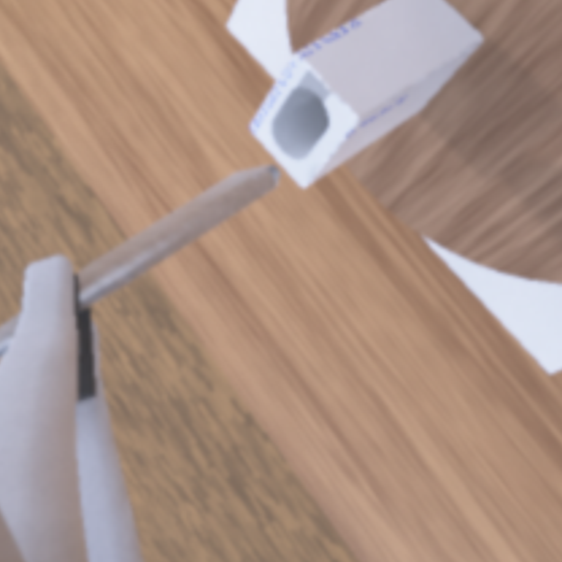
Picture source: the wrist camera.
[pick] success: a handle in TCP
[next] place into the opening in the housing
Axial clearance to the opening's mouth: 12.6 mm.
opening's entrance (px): (298, 124)
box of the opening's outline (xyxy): [270, 87, 329, 159]
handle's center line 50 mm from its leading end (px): (89, 285)
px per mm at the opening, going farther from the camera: 2.7
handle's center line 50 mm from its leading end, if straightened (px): (94, 284)
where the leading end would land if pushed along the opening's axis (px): (305, 147)
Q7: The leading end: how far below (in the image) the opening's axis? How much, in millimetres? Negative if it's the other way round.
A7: 5.2
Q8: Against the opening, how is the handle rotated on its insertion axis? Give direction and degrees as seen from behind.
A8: Clockwise 26°
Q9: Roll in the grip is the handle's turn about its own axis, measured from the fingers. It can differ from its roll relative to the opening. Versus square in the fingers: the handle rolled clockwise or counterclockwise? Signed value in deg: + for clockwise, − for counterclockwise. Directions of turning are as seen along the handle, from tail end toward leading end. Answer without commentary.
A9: -16
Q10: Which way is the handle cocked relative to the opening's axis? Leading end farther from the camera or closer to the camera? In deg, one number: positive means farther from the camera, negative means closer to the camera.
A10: -3
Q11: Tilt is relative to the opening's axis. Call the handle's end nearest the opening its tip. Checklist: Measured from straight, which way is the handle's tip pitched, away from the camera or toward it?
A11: The tip is pitched 3° toward the camera.
